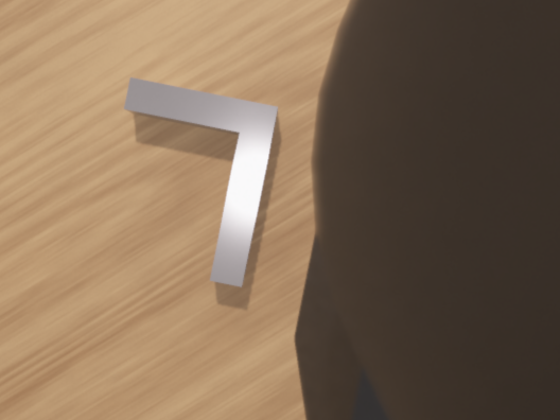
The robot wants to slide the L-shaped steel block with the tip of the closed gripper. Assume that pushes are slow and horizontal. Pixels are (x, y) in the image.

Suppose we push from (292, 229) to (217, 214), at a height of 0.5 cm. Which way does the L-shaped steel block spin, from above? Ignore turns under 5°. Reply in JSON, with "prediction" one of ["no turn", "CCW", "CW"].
{"prediction": "CW"}
